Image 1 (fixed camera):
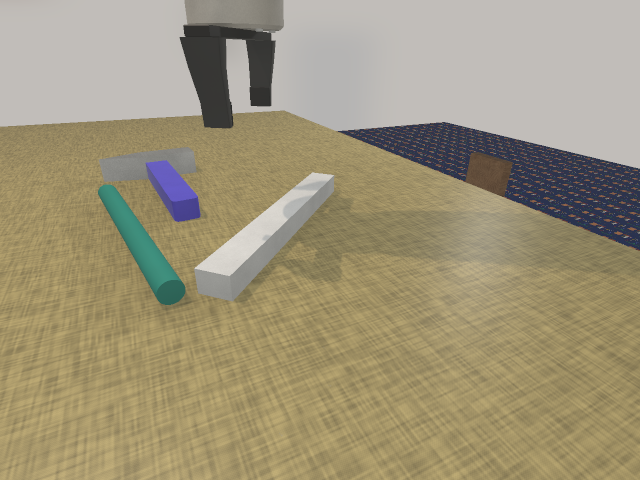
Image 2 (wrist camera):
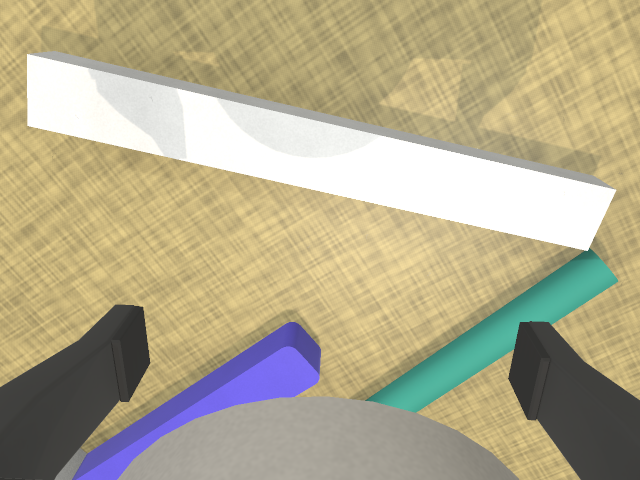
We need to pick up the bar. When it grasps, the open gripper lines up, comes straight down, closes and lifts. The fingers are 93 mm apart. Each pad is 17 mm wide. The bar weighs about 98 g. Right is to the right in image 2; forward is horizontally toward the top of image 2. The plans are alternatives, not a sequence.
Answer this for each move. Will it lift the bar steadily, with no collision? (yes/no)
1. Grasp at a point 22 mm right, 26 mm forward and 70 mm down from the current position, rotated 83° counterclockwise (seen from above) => no
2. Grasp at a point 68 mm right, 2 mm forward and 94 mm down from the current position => no
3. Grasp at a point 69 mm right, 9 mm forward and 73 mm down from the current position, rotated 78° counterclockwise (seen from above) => no
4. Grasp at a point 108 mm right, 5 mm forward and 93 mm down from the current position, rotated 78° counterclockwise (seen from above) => no
